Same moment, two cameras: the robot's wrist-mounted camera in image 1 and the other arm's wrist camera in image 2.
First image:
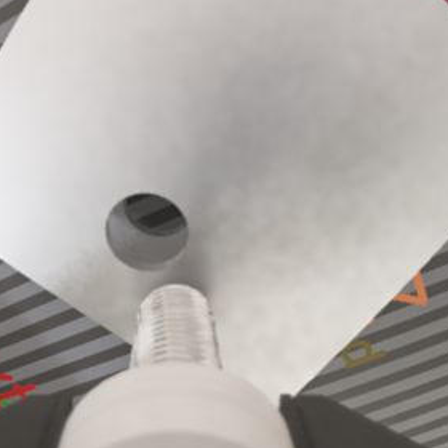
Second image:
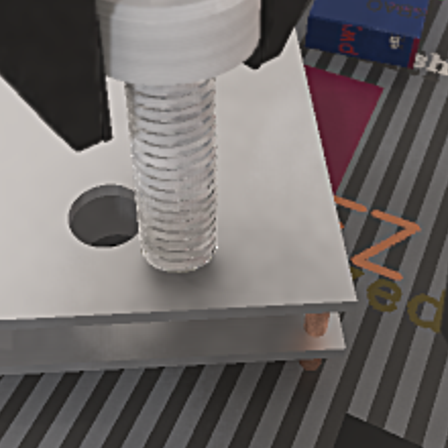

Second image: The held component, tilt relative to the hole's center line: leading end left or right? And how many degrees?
1.1° left
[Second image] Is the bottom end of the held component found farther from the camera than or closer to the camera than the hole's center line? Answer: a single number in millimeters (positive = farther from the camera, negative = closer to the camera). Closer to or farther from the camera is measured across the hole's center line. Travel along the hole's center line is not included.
-12.2
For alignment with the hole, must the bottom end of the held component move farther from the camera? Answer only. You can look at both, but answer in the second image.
yes
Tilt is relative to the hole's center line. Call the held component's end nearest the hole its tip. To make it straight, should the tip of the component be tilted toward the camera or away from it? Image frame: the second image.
The tip should be tilted 9.3° away from the camera.
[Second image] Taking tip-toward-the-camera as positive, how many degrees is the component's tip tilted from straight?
9.3 degrees
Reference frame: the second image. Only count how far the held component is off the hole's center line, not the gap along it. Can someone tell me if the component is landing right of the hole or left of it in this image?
It's landing right of it.
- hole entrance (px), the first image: [146, 233]
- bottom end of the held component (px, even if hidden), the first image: [176, 319]
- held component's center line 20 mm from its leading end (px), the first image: [176, 362]
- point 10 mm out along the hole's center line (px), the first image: [138, 253]
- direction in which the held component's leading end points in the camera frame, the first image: [0.00, -0.34, 0.94]
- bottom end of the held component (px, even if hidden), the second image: [178, 245]
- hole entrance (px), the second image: [107, 215]
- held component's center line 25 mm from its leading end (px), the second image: [173, 149]
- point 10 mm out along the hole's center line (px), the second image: [101, 185]
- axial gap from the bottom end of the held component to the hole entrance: 3.0 mm
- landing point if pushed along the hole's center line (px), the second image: [179, 253]
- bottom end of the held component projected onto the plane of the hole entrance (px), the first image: [177, 312]
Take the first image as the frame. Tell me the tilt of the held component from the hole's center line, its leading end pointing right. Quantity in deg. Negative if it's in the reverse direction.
-3.6
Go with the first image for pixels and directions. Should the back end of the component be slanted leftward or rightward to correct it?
It should be slanted leftward.
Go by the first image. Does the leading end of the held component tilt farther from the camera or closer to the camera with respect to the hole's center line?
farther
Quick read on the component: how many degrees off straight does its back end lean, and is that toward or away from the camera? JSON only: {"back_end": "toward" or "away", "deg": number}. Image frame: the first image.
{"back_end": "toward", "deg": 8.7}
